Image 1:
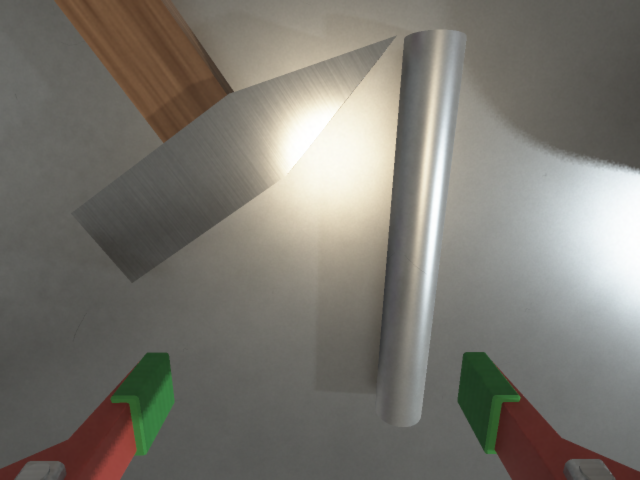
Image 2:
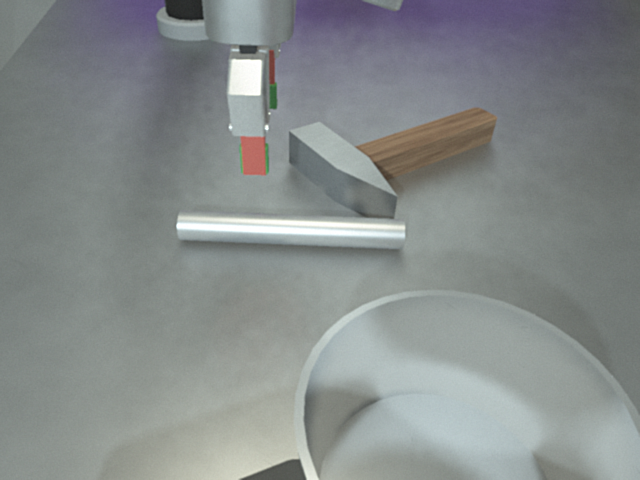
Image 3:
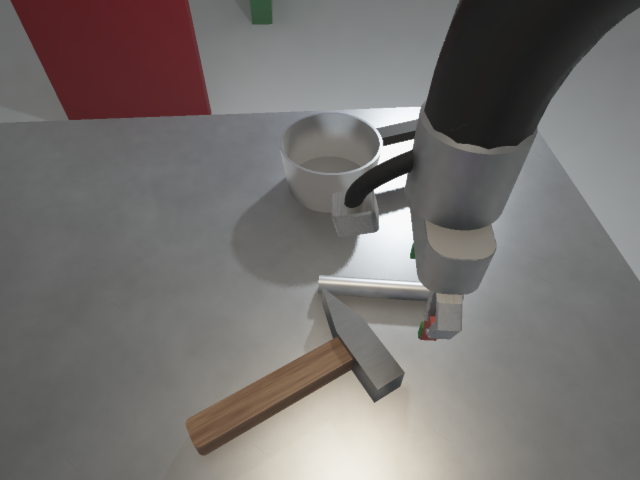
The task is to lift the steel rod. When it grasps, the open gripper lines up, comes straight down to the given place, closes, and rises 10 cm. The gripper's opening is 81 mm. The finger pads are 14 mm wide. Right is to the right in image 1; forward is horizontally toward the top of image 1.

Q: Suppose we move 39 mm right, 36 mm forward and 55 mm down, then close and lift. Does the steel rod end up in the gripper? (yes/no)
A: yes
